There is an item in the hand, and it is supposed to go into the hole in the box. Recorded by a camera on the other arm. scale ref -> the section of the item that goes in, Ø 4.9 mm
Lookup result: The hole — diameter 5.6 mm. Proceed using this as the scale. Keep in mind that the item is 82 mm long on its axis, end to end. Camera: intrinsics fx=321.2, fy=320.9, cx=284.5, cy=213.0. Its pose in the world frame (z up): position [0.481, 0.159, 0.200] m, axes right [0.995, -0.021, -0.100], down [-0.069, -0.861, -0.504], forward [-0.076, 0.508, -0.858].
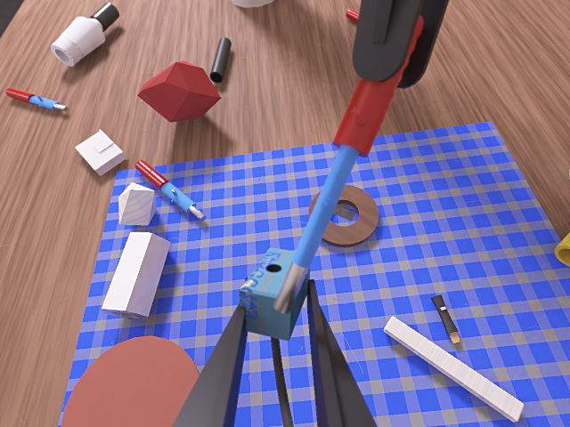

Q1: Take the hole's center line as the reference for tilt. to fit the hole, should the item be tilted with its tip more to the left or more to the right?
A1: right
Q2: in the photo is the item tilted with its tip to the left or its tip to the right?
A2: left
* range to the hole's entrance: 11.1 cm
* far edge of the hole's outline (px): (273, 264)
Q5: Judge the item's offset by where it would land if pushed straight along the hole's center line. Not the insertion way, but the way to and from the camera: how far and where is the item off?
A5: 22.8 mm too close to the camera
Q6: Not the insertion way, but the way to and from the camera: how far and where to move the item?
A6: 22.8 mm farther from the camera
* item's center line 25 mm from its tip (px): (317, 225)
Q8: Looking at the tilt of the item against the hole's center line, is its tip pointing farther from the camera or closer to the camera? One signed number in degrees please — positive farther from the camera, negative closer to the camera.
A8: -16
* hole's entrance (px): (273, 268)
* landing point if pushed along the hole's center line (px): (281, 312)
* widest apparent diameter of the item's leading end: 18 px
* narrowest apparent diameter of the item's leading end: 6 px
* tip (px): (281, 309)
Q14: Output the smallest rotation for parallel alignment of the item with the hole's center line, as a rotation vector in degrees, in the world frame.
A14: [17, -18, 11]
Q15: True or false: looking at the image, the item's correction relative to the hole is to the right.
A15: False
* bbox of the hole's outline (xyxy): [265, 264, 281, 272]
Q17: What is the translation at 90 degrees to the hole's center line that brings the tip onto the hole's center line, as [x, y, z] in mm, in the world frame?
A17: [-3.8, 18.2, -13.4]
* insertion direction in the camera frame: [-0.03, 0.93, 0.38]
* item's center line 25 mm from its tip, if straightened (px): (283, 226)
